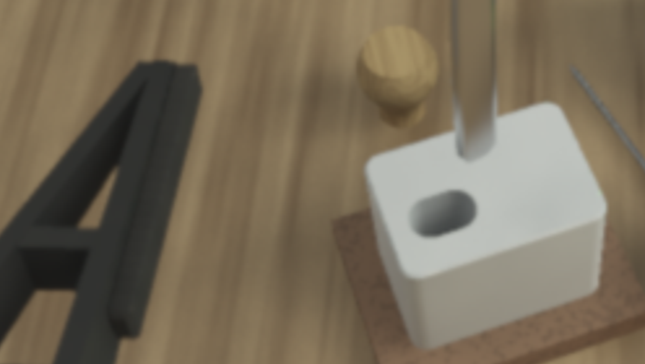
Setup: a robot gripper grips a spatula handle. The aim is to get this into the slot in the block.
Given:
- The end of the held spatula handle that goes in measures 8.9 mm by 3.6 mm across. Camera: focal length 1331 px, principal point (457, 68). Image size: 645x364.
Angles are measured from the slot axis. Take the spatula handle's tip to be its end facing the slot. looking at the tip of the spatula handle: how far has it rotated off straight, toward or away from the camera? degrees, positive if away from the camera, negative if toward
+3°
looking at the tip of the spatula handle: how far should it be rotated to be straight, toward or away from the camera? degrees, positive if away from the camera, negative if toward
-3°
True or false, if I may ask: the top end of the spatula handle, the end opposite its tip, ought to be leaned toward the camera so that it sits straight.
False
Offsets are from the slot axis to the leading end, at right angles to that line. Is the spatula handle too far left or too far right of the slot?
right
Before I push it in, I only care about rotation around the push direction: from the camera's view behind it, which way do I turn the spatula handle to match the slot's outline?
Clockwise
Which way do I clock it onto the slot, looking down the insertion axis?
Clockwise
